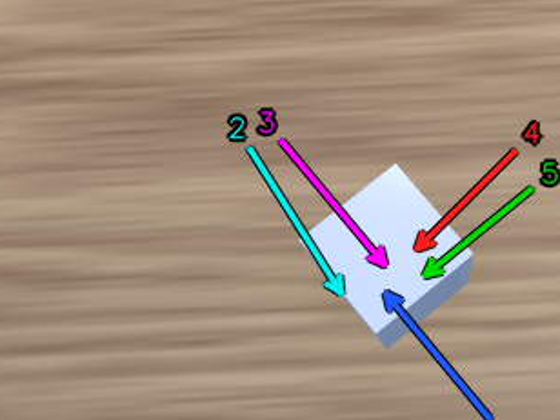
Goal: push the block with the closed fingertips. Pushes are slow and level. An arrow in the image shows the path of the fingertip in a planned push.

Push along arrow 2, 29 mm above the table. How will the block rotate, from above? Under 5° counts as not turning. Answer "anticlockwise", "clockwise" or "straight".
anticlockwise
